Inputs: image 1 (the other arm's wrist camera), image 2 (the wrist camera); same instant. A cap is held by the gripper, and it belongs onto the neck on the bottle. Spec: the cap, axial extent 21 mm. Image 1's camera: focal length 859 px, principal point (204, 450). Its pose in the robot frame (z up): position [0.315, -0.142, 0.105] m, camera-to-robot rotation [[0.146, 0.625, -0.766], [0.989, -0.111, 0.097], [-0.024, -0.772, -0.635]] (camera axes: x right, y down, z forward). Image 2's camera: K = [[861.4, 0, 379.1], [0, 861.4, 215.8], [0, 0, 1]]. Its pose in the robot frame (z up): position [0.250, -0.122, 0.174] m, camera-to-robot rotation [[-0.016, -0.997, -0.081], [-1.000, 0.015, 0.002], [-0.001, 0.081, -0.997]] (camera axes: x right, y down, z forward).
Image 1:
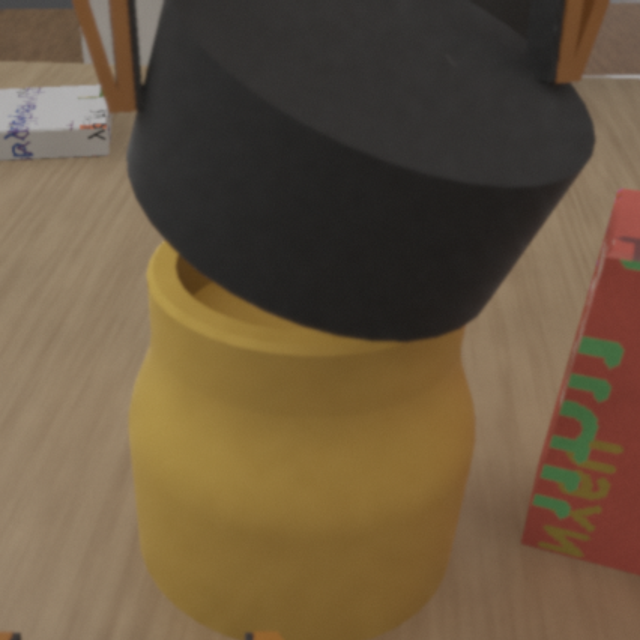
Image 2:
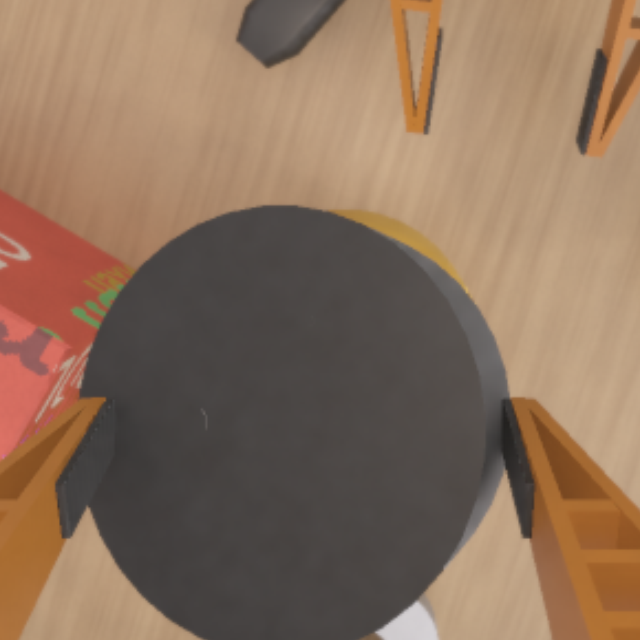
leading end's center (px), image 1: (316, 203)
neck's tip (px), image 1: (307, 261)
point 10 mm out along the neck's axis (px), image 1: (311, 191)
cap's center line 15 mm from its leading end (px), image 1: (366, 94)
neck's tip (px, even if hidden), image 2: (331, 415)
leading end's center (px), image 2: (328, 409)
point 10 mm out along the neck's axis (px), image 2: (326, 438)
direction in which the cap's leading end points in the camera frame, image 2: [0.27, 0.15, 0.95]
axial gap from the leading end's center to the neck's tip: 10.1 mm
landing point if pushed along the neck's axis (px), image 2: (332, 388)
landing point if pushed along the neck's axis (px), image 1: (312, 275)
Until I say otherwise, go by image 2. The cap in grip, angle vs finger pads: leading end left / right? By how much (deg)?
16 degrees right
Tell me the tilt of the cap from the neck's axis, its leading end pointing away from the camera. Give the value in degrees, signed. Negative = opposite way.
+10
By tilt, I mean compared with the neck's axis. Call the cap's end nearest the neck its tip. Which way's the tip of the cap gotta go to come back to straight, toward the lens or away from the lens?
Toward
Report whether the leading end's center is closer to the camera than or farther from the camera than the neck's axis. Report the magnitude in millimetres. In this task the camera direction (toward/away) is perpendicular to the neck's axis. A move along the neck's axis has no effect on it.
4.0 mm closer
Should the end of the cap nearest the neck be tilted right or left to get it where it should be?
left
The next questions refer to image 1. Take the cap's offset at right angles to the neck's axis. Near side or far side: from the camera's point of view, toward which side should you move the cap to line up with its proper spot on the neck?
Far side
